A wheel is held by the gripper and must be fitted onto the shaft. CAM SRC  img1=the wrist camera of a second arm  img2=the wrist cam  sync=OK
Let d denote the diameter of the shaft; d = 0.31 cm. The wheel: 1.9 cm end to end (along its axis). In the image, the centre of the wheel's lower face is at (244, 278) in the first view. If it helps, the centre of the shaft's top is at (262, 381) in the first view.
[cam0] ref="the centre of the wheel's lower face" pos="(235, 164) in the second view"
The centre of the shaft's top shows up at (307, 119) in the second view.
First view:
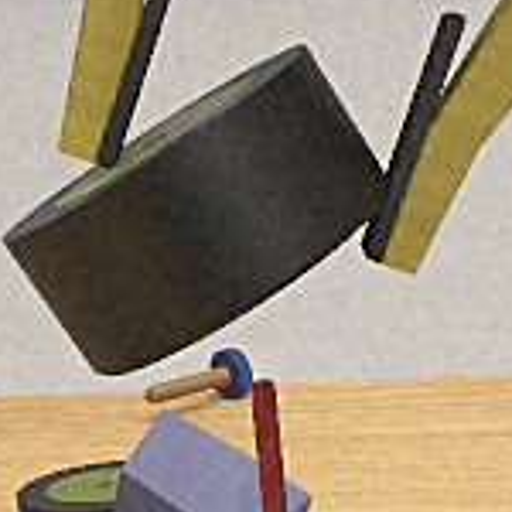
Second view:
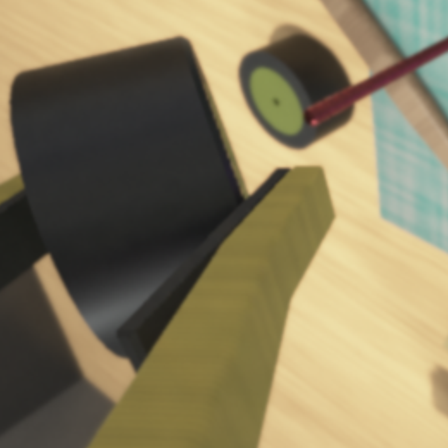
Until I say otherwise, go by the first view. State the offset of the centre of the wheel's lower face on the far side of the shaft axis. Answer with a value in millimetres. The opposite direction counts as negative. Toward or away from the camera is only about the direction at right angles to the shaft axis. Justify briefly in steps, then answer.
The first view: leading end at (244, 278), shaft at (262, 381)
The second view: leading end at (235, 164), shaft at (307, 119)
Let g be the gap along the axis, d the offset away from the first view's camera, and s the offset to the right in the first view
s ≈ -0.9 mm
In the first view it looks 12.3 mm out along the axis: 0.97 g + 0.22 d = 12.3
In the second view it looks 1.0 mm across the axis (down is positive): -0.88 d + 0.47 s = 1.0
Solving: g = 13.0 mm, d = -1.6 mm
=> -1.6
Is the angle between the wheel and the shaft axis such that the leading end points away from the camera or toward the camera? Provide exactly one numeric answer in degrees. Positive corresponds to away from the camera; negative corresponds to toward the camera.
1
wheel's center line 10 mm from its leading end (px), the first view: (197, 207)
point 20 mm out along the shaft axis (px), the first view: (245, 217)
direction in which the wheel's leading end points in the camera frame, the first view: [0.52, 0.80, 0.30]
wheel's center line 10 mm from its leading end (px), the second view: (160, 189)
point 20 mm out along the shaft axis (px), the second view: (191, 181)
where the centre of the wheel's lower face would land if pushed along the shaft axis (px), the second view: (306, 126)
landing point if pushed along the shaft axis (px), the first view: (255, 384)
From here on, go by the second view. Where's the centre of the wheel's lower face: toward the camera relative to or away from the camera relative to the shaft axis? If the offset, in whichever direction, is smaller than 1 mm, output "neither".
away
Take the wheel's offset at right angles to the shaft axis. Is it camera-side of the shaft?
No.
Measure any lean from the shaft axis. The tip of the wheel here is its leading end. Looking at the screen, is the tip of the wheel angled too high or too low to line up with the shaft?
Too low
